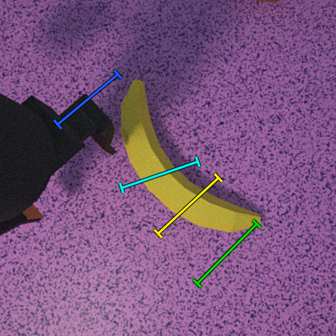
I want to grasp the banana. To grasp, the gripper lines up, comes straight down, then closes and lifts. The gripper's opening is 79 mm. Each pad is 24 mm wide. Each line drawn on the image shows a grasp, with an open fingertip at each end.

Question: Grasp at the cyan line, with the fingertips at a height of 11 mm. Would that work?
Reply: Yes
